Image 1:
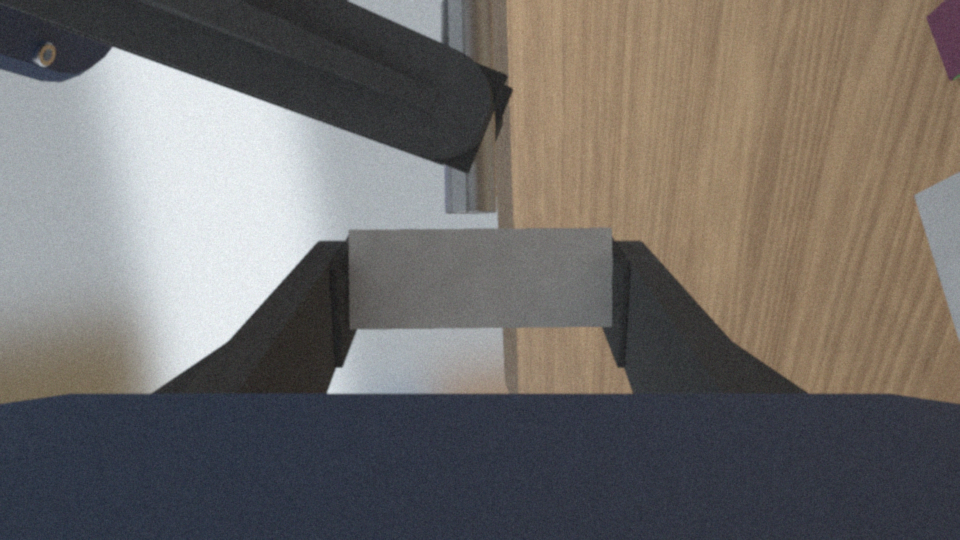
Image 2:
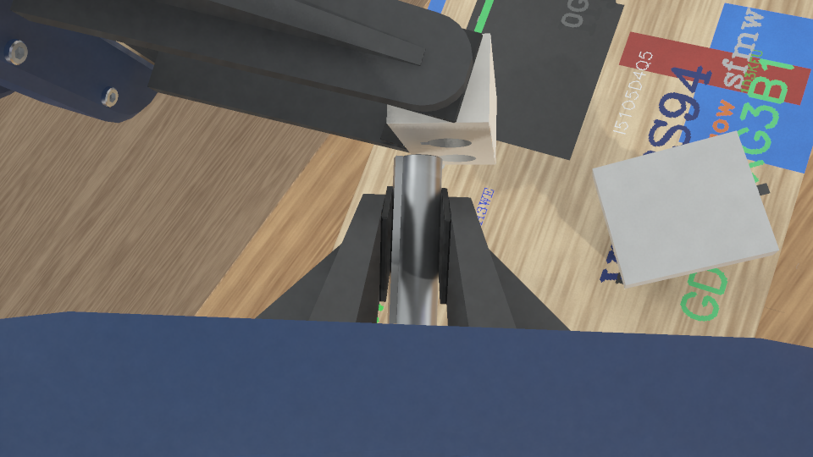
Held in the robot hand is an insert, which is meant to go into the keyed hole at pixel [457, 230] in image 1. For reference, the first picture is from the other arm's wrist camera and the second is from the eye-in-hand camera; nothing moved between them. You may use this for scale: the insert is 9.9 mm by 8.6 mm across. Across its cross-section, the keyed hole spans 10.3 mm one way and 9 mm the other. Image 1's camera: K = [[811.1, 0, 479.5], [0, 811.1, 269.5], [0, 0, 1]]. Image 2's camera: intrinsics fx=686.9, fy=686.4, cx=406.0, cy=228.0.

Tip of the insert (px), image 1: (470, 213)
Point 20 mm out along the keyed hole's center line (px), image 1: (456, 113)
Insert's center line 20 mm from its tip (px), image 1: (468, 90)
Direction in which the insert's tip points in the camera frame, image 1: [0.02, 1.00, 0.04]
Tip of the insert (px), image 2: (421, 158)
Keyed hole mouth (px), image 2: (449, 143)
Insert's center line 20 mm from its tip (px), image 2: (418, 255)
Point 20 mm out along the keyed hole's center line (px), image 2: (447, 241)
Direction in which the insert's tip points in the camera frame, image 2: [0.04, -0.99, 0.09]
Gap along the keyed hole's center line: 2.6 mm
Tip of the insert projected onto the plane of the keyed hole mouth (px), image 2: (422, 145)
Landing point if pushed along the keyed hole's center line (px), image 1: (470, 229)
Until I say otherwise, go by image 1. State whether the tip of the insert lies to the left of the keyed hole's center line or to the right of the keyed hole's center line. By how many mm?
2.3 mm right
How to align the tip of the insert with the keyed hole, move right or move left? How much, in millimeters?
2.3 mm left
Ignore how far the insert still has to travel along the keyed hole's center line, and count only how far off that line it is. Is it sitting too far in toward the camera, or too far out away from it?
Too far in toward the camera
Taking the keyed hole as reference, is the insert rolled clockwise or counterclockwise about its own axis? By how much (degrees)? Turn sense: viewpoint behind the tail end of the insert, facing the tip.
20° clockwise
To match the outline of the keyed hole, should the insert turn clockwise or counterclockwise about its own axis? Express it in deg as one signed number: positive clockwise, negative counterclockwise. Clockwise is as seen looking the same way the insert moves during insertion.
-20
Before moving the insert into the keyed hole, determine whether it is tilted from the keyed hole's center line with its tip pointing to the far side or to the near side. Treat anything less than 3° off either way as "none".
none
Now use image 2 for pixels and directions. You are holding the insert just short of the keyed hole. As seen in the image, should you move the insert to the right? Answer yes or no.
Yes
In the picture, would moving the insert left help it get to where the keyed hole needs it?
No
